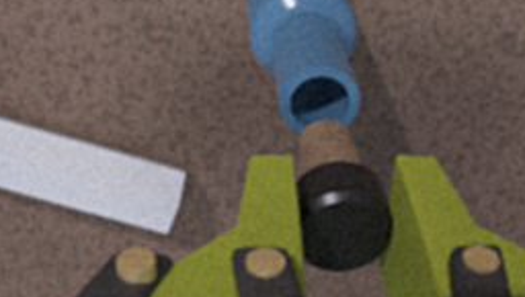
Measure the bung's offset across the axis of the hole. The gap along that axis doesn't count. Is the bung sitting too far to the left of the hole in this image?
Yes
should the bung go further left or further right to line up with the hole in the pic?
further right
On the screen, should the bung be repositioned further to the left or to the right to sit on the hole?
It should be repositioned further to the right.
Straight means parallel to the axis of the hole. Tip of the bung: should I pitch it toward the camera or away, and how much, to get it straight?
Toward, 2°
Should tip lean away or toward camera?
toward
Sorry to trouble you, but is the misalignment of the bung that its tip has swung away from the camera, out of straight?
Yes
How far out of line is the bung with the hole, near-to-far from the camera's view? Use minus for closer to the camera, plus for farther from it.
+3 mm
